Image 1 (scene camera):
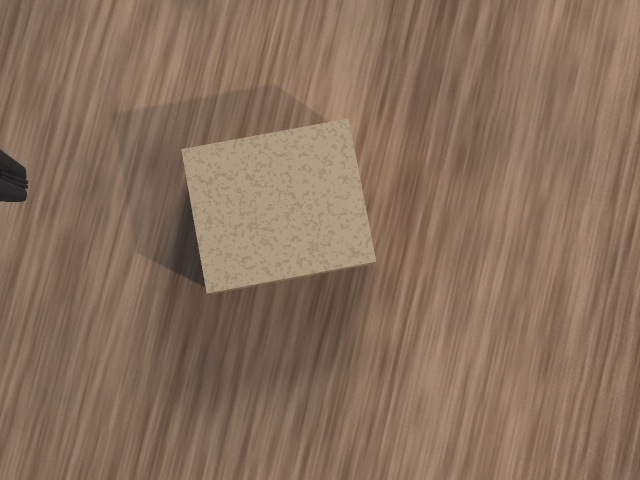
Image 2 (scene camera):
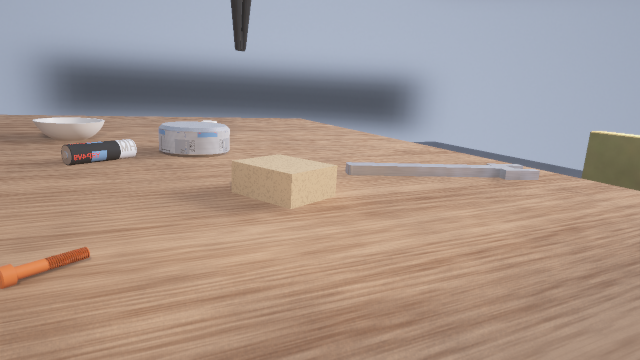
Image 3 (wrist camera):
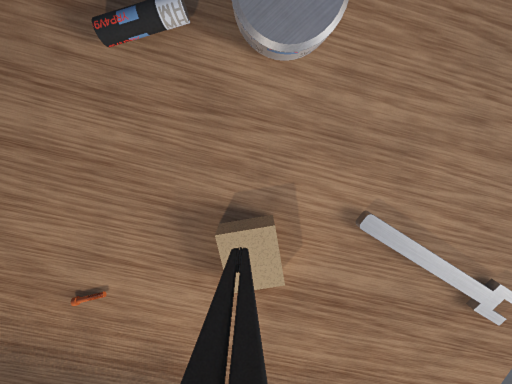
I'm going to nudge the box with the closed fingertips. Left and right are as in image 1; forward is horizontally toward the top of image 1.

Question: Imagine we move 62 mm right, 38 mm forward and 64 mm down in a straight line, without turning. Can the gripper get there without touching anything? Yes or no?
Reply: Yes
